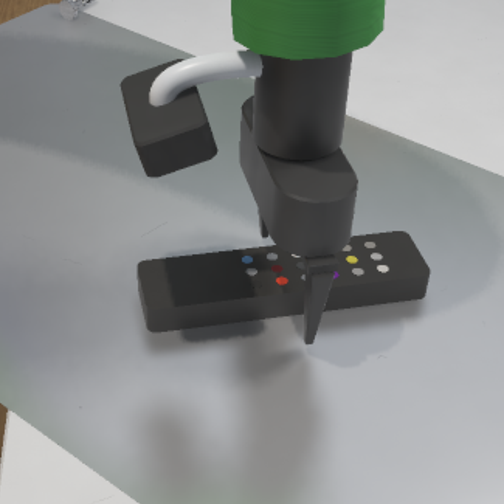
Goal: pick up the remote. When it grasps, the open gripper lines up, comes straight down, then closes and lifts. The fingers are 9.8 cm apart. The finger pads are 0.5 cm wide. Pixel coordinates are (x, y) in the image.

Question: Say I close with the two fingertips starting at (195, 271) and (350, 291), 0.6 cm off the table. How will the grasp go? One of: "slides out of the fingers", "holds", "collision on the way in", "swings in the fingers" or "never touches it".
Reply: collision on the way in
